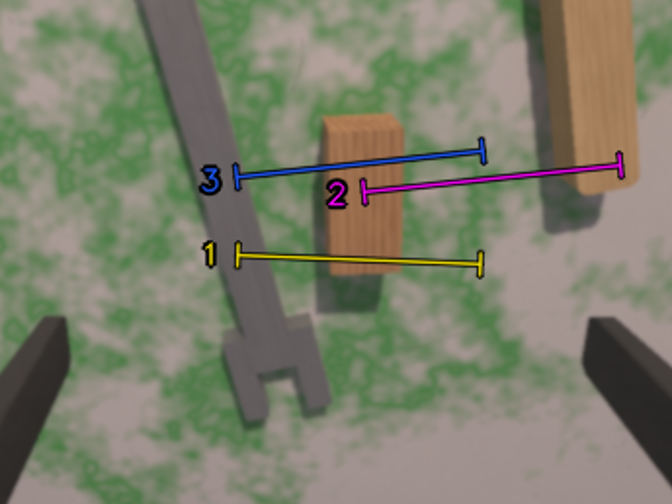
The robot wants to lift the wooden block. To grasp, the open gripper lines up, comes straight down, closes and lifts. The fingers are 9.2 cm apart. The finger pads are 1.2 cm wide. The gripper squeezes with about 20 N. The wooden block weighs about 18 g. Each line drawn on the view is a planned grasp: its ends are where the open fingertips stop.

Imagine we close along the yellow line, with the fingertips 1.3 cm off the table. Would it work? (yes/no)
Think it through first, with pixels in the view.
Open fingertips: [237, 255] and [480, 264]
Way in: clear.
The fingers overlap it by 0.9 cm from their tips.
Width at the pads: 2.5 cm
Once gripped, the pads press on it head-on.
Weight: about 18 g
Center of mass: [361, 193], 2.5 cm horizontally from the middle of where it's gripped
The pads can hold that.
Answer: yes
